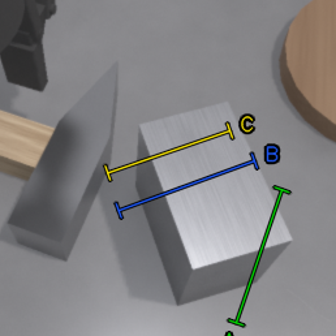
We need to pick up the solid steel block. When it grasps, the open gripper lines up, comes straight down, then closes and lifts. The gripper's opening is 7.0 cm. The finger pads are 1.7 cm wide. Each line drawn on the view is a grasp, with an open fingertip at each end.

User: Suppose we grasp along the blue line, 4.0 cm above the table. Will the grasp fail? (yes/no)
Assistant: no
